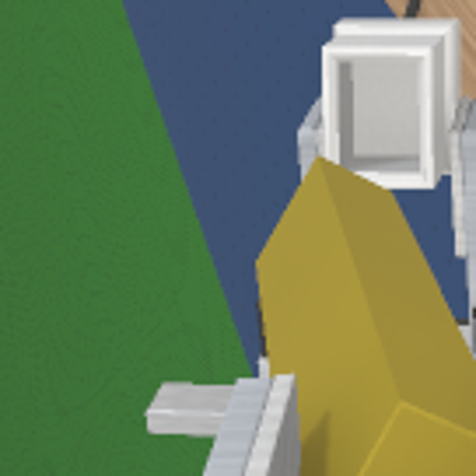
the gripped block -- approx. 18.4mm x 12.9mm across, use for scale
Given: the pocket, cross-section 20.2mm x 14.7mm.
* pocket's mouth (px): (376, 118)
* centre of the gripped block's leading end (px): (324, 225)
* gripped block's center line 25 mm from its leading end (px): (343, 289)
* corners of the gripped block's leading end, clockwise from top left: (317, 153), (391, 190), (331, 296), (255, 261)
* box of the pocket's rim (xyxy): [335, 61, 418, 175]
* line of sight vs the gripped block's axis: 20 degrees
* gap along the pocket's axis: 31.9 mm
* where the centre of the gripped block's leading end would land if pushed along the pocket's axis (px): (371, 167)
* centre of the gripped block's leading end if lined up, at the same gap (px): (330, 169)

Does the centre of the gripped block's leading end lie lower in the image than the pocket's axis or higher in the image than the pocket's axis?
lower

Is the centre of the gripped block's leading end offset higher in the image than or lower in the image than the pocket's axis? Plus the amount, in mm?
lower, 8.8 mm

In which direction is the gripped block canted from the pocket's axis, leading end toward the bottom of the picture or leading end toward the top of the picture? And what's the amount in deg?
up, 1 degree

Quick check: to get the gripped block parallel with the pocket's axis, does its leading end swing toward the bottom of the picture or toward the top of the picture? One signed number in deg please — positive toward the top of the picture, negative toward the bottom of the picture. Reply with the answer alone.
-1

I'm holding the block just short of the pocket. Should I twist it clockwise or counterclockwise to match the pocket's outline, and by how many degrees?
Counterclockwise, 31 degrees.

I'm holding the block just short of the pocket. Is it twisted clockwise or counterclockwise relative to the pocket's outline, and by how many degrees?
Clockwise, 31 degrees.

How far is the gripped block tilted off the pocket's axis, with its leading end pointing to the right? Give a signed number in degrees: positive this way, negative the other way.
-21

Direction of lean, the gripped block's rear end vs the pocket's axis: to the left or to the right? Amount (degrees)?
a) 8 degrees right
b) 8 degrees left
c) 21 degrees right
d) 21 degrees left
c
